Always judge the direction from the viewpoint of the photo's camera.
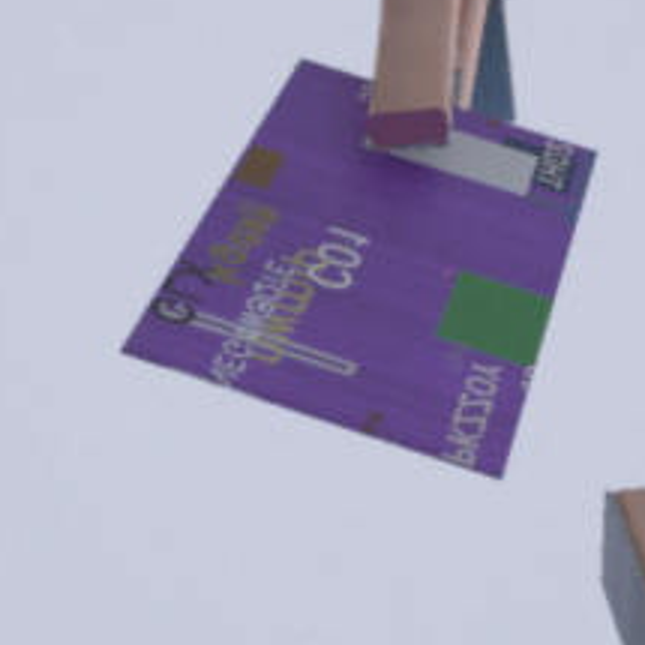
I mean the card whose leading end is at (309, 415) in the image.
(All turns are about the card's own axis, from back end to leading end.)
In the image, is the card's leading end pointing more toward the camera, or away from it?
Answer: Toward
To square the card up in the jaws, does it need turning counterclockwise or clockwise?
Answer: Counterclockwise
